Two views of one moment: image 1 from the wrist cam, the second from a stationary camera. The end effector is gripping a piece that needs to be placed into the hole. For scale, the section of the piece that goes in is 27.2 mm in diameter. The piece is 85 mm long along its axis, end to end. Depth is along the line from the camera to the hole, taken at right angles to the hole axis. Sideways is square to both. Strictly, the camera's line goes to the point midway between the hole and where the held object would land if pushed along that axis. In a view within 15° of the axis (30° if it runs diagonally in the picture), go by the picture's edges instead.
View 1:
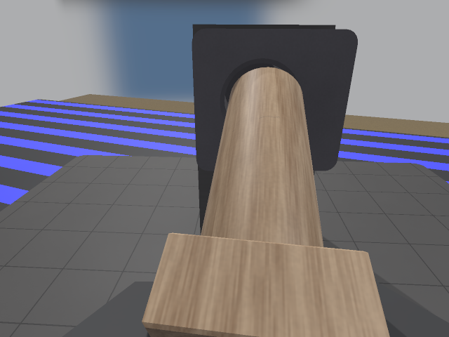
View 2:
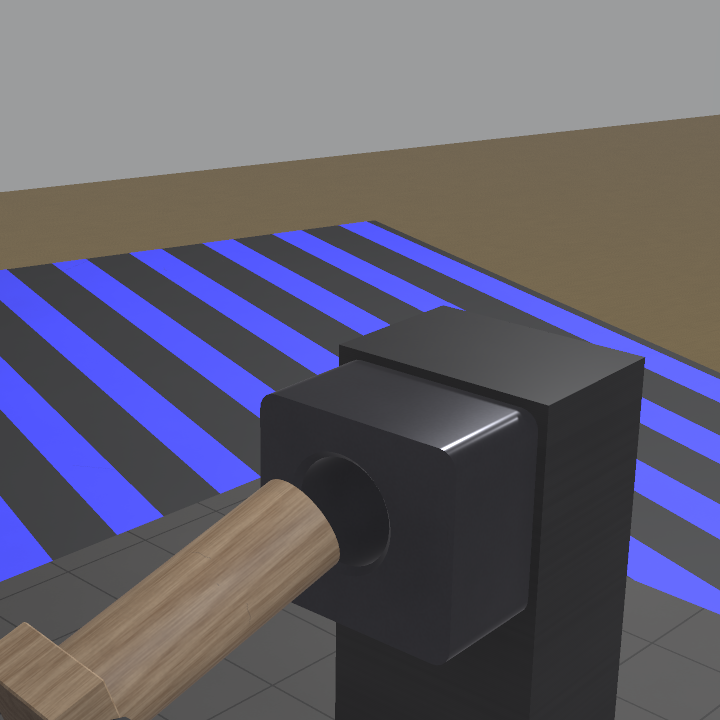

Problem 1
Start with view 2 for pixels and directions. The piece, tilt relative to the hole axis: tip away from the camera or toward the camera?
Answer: toward
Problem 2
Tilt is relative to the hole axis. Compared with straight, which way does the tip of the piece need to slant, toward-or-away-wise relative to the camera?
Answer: Away from the camera
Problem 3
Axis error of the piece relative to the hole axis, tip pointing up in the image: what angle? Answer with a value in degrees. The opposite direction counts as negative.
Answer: 11
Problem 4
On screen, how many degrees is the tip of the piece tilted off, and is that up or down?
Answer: 11°, up
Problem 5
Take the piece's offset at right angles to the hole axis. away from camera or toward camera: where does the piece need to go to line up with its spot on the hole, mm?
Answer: away from camera, 1.7 mm
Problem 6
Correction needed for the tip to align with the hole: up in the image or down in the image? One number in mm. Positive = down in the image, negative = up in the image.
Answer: 2.3
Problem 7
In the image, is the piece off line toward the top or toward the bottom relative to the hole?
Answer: Toward the top
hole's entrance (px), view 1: (260, 101)
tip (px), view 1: (265, 101)
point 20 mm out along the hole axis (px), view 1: (267, 112)
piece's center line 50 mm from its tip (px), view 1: (261, 206)
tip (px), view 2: (302, 523)
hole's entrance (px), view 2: (339, 514)
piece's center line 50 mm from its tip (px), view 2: (152, 644)
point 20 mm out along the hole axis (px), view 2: (288, 540)
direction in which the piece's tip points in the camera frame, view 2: [0.70, -0.52, 0.49]
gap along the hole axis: 14.7 mm
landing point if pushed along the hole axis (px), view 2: (339, 504)
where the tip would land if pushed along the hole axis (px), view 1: (260, 94)
